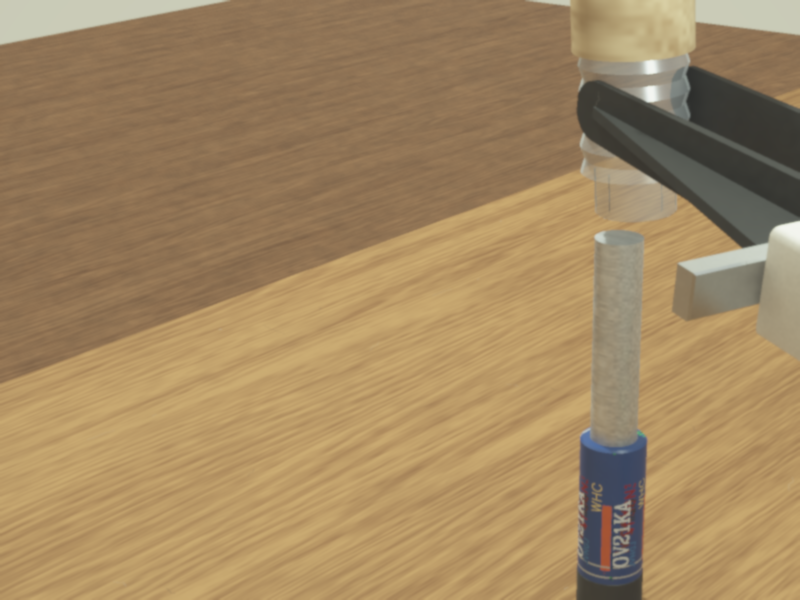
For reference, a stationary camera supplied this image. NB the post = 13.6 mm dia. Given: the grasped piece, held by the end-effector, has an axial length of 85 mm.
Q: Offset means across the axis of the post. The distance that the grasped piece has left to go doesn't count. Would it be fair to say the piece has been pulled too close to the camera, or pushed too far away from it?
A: pushed

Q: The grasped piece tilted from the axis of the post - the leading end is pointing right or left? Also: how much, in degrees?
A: right, 3 degrees

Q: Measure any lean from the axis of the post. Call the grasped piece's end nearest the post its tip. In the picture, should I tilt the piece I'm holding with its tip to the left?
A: Yes

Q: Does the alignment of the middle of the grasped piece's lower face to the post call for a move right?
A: no

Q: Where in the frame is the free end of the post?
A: (619, 237)

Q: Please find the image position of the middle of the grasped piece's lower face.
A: (635, 210)

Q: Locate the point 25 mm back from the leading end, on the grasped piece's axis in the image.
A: (634, 122)

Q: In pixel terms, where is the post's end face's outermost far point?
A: (619, 229)

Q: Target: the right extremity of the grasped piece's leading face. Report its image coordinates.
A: (676, 209)

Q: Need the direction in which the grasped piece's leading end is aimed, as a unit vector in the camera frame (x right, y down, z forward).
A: [0.07, 0.93, 0.35]

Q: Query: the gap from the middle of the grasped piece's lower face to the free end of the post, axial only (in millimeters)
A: 6.5 mm

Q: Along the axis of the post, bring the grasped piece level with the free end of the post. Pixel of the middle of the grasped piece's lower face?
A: (635, 232)

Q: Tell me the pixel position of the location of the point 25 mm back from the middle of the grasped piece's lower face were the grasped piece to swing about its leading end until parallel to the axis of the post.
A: (638, 121)

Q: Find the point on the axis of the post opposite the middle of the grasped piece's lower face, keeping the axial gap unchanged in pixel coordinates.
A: (620, 215)
